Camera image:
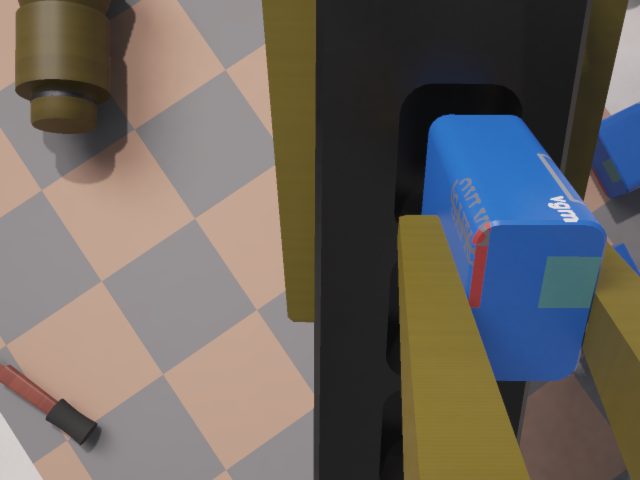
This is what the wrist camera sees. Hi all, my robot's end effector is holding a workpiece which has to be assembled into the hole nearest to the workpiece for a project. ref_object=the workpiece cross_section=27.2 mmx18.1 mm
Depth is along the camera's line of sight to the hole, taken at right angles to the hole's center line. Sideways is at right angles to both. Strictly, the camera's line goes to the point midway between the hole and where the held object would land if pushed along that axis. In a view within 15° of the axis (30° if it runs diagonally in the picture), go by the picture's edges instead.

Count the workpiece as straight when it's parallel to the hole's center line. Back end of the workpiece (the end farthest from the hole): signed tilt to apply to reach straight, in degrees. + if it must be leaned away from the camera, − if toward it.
-4°

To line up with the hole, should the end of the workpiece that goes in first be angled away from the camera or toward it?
away

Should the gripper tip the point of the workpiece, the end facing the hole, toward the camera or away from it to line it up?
Away from it

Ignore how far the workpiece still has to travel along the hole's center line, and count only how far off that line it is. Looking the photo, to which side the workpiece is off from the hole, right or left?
Right

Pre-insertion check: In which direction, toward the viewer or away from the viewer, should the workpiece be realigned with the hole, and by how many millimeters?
Toward the viewer, 1.6 mm
